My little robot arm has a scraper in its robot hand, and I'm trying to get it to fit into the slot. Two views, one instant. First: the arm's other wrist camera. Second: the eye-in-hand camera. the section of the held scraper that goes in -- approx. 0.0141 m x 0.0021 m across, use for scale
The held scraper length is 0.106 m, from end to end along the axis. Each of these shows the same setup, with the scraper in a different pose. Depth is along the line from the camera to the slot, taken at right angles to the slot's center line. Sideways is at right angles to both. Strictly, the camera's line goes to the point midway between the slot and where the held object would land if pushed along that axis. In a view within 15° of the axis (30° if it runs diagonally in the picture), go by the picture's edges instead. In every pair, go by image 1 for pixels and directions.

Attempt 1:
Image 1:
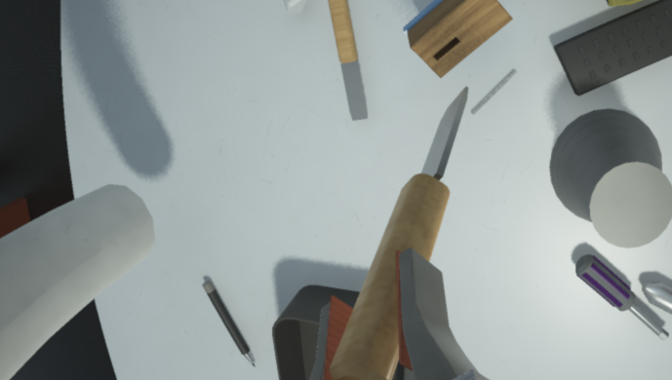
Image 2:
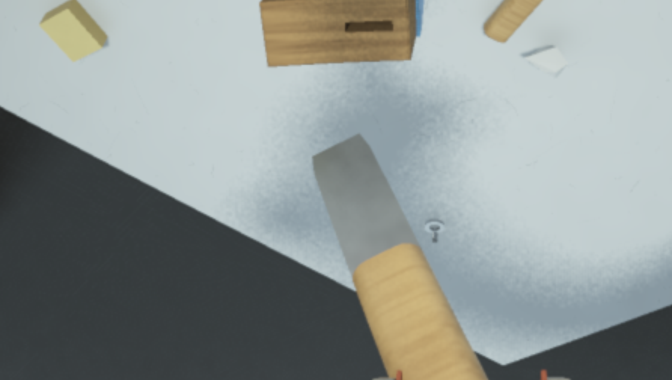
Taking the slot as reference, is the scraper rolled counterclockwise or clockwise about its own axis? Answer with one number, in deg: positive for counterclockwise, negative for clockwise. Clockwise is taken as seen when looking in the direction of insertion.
16.8
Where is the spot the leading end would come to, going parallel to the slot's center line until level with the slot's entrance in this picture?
[435, 39]

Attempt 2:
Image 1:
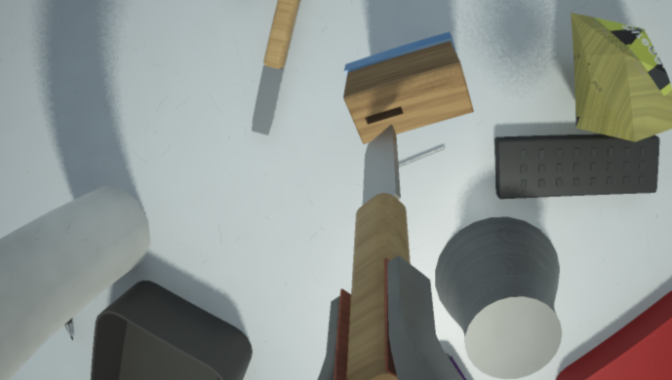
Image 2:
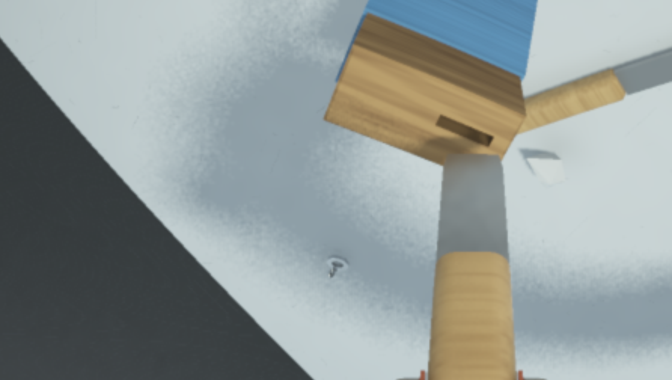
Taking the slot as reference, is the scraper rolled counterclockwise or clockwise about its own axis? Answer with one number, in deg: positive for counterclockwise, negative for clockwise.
25.1
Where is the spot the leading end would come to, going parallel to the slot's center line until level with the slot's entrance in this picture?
[380, 118]

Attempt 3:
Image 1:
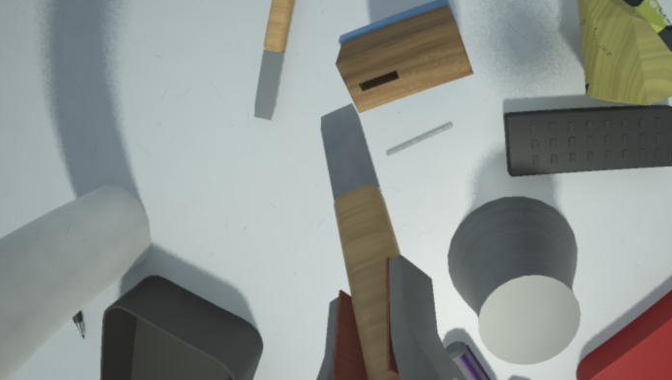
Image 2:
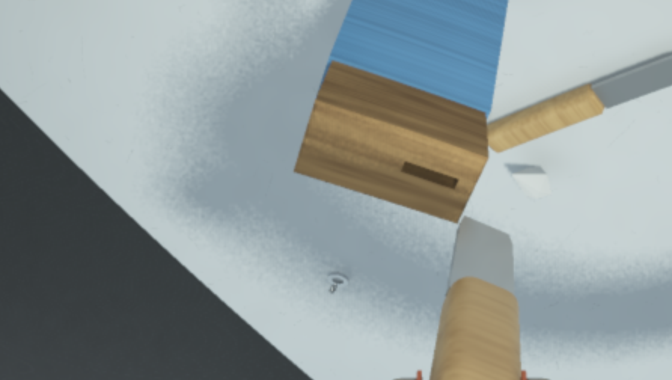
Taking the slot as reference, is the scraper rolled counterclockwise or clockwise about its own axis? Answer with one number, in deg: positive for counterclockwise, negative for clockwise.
-1.0
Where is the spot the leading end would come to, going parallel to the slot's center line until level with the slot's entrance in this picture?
[340, 94]

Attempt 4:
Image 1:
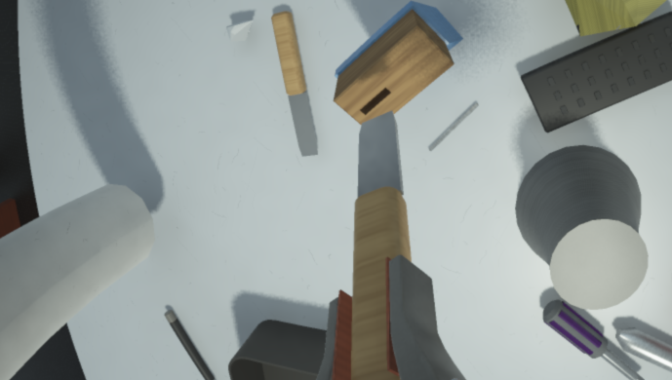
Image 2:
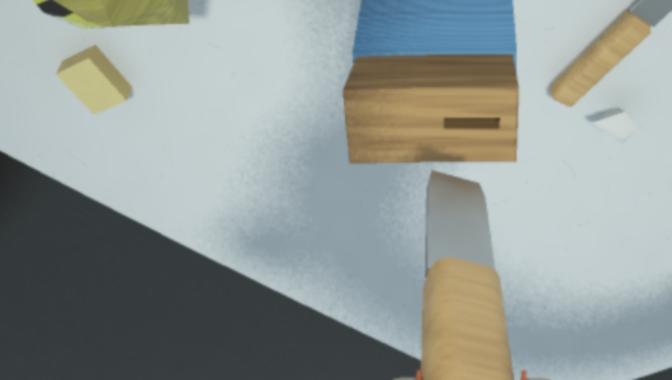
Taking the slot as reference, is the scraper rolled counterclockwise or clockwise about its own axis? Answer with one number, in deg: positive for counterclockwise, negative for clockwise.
-18.2
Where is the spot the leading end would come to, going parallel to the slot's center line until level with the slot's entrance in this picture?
[377, 90]

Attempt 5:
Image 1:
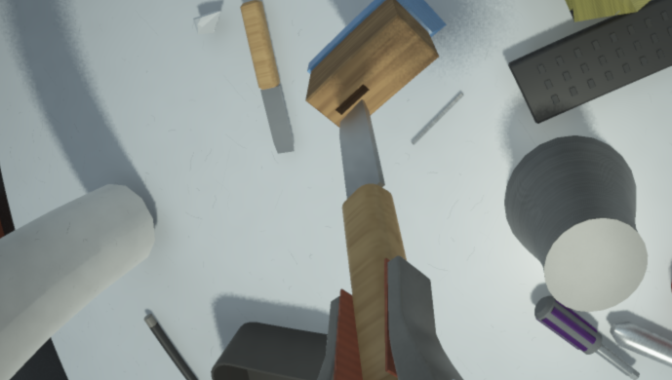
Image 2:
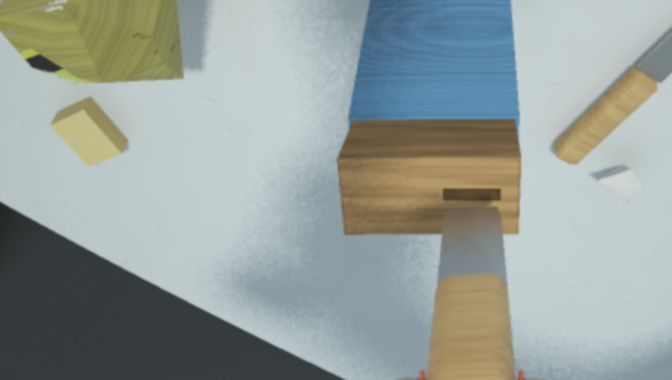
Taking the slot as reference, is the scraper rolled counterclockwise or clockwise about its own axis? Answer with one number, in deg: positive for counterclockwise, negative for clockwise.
4.6
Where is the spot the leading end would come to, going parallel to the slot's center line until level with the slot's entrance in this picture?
[351, 100]
